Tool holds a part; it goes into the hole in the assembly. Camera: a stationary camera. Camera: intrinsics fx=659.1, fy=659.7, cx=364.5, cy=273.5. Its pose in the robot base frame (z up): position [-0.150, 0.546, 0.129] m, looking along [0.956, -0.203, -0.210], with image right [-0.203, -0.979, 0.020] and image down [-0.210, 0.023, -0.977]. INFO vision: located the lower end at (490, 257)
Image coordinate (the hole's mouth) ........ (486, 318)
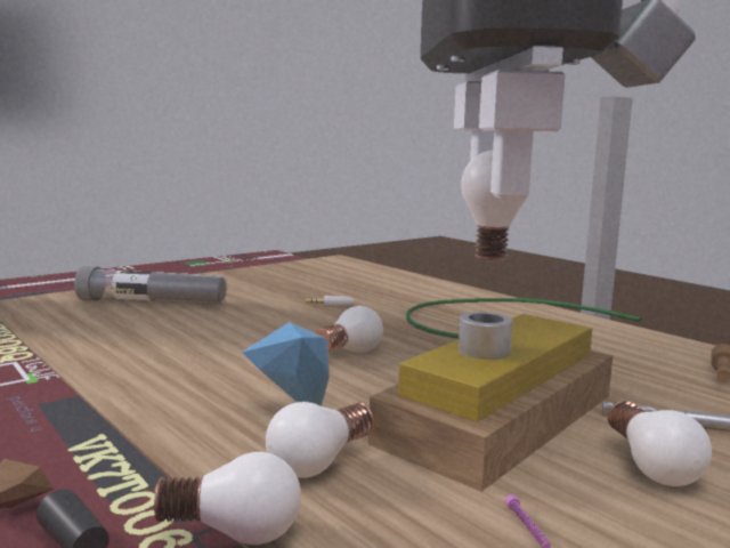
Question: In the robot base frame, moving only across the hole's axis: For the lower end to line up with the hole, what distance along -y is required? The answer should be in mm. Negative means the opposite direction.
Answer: 0
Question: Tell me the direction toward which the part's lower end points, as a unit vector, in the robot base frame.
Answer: [0.00, 0.00, -1.00]
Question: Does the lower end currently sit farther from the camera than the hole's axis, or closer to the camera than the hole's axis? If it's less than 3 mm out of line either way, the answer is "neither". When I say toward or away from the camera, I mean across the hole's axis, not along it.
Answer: neither
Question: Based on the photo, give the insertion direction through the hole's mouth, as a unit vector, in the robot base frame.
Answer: [0.00, 0.00, -1.00]
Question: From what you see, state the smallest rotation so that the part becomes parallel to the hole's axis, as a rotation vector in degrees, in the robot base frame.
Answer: [0, 0, 0]
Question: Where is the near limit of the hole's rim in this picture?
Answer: (485, 323)
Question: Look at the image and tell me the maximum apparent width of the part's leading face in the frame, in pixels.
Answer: 32 px
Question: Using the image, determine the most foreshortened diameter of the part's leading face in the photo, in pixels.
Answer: 6 px
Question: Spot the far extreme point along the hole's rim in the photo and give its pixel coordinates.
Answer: (486, 313)
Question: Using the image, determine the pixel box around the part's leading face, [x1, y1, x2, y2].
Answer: [475, 254, 506, 260]
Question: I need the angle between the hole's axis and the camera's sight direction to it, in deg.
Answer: 74.5°
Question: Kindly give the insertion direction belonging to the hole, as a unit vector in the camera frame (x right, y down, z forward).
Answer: [-0.02, 0.98, 0.21]
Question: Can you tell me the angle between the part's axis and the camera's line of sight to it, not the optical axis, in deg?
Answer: 79.8°
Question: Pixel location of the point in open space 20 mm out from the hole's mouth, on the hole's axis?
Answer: (489, 273)
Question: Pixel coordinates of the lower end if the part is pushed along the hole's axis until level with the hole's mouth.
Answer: (487, 318)
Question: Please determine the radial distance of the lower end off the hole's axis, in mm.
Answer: 1 mm
